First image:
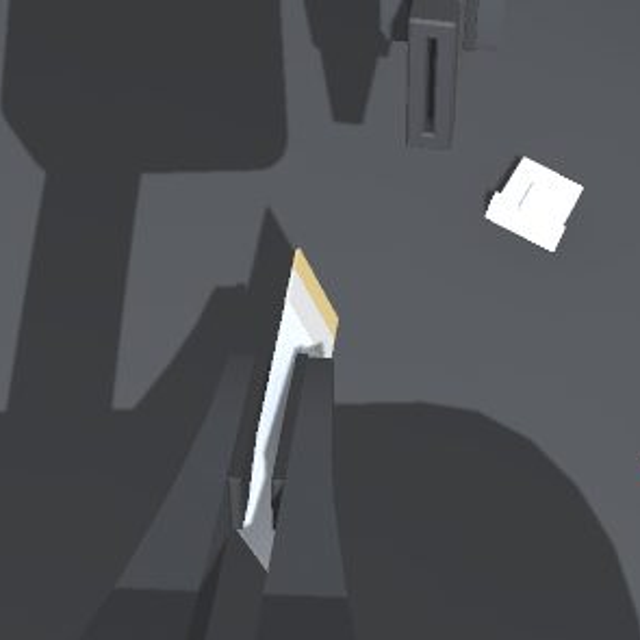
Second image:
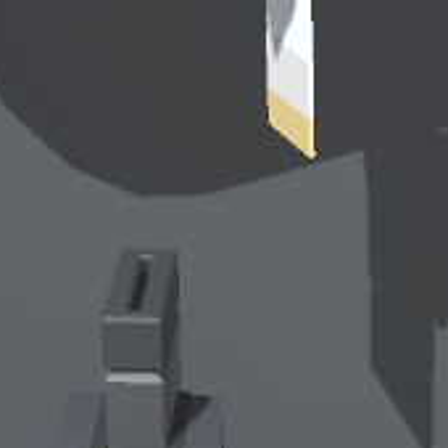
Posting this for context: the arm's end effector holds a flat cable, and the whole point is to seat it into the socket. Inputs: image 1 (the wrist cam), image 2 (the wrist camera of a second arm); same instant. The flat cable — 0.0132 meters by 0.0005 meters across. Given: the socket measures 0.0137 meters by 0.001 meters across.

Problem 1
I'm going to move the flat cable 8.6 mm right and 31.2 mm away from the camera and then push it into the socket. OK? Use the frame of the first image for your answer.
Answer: Not yet. That move goes the wrong way. Roll the flat cable 21.6° clockwise, as seen from its tail end. Shift the flat cable 8.6 mm right and 31.2 mm towards the camera. Then slide it straight in.
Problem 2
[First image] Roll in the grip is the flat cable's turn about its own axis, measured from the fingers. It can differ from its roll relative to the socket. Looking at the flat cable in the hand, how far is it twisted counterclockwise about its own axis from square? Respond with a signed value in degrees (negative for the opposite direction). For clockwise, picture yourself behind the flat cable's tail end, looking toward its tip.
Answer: 21.6
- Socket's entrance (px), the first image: (429, 88)
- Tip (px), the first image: (317, 284)
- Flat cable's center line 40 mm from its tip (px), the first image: (271, 518)
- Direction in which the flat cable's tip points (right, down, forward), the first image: [0.06, -0.79, 0.61]
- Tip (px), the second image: (290, 139)
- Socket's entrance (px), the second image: (140, 281)
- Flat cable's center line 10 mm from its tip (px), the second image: (289, 46)
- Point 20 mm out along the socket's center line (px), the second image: (132, 72)
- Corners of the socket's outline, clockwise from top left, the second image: (142, 256), (152, 256), (139, 308), (128, 308)
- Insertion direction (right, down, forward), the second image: [-0.05, 0.84, 0.54]
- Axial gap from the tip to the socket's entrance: 5.3 mm
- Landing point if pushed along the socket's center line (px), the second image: (290, 187)
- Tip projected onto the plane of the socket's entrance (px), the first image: (324, 258)
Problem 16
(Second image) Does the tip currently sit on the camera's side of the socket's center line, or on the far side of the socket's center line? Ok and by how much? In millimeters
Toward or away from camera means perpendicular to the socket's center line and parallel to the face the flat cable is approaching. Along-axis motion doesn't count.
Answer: Far side, 28.4 mm
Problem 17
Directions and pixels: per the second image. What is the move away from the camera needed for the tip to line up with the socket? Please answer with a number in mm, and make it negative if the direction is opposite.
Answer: -28.4
